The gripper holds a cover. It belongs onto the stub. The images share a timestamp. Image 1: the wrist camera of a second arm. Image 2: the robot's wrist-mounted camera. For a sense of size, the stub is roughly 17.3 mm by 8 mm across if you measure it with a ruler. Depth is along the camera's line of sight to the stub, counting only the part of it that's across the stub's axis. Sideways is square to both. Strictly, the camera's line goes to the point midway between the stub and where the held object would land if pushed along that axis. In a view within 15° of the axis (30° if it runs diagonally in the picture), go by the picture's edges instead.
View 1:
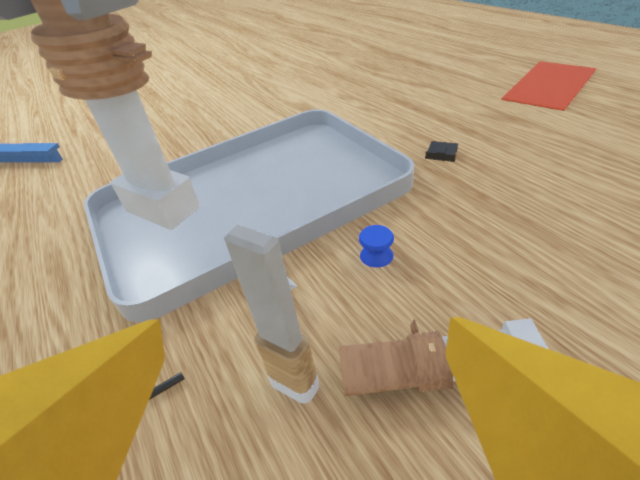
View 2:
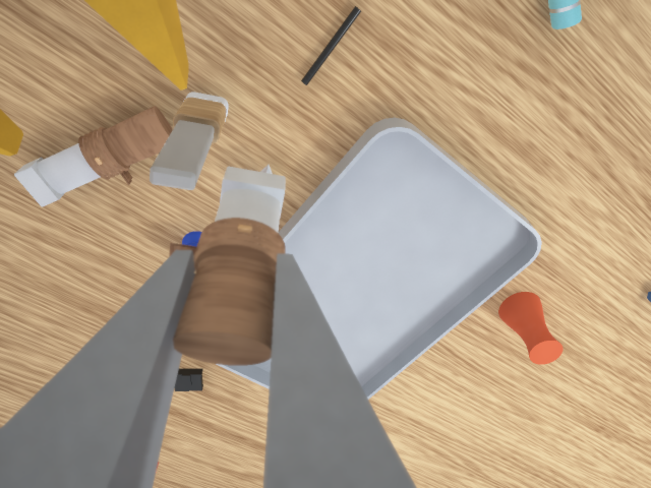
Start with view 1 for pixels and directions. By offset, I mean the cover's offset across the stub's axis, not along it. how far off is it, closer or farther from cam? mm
farther, 23.5 mm
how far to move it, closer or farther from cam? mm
closer, 23.5 mm
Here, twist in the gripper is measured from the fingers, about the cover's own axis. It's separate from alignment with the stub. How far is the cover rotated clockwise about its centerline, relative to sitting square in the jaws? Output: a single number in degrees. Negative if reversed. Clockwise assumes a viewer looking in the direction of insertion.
8
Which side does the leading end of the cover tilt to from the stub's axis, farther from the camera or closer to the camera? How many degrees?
1° farther
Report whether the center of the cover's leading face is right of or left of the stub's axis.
Left
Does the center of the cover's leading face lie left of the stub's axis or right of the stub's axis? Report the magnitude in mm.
21.8 mm left
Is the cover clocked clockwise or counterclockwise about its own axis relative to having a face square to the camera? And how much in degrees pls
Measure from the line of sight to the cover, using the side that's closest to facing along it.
28° counterclockwise
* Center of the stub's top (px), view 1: (249, 235)
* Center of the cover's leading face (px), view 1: (163, 209)
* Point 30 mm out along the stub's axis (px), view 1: (223, 147)
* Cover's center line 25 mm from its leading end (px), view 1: (131, 140)
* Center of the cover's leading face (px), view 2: (254, 186)
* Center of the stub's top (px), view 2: (171, 180)
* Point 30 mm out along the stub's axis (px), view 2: (153, 219)
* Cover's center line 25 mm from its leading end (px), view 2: (248, 218)
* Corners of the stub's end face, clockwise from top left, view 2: (153, 171), (190, 177), (190, 188), (152, 182)
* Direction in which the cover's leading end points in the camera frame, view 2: [-0.04, -0.52, 0.85]
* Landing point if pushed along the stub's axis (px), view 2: (255, 181)
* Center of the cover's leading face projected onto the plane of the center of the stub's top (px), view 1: (167, 218)
